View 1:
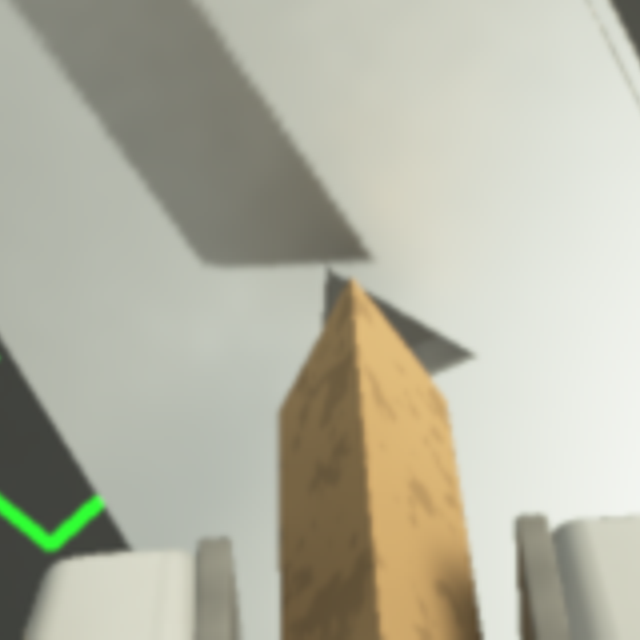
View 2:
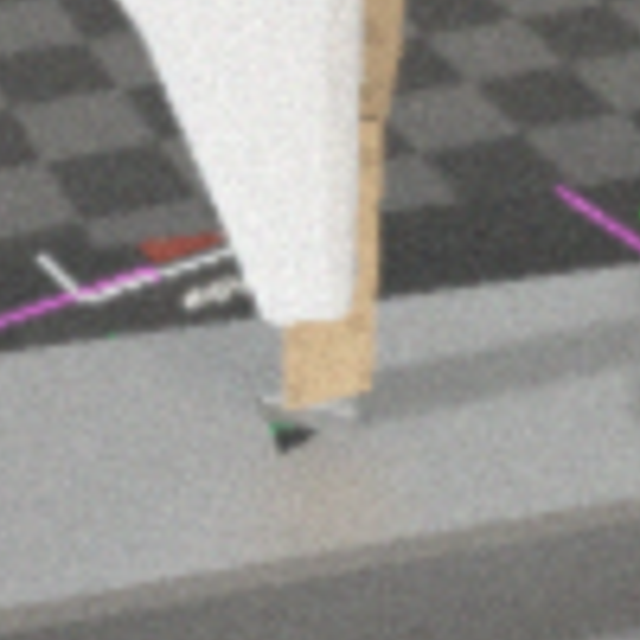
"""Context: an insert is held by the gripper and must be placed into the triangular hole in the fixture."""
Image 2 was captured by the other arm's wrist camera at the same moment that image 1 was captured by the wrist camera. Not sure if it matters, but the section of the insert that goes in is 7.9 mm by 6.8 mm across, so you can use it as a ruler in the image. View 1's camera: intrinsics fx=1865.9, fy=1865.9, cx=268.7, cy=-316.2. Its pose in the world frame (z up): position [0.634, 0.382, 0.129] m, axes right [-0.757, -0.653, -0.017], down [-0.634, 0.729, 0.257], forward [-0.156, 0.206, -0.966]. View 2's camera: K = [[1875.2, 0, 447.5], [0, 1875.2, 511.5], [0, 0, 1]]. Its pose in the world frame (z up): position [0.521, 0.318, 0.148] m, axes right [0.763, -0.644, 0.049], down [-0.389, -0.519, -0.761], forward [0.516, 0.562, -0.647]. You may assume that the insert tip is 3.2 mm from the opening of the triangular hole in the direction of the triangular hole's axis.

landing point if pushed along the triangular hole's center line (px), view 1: (356, 318)
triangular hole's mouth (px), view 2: (296, 420)
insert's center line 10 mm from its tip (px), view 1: (370, 504)
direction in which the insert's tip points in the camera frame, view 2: [-0.06, 0.75, 0.66]
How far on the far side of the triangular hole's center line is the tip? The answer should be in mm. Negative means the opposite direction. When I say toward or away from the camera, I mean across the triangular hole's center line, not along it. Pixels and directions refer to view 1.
-1.8
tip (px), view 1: (358, 358)
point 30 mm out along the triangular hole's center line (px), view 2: (294, 101)
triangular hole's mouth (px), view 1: (371, 350)
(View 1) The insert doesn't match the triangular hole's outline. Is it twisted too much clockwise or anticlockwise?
clockwise
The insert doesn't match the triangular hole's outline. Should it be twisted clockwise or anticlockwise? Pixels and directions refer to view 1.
anticlockwise
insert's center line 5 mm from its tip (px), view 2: (318, 339)
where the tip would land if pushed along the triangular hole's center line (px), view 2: (318, 418)
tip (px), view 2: (318, 387)
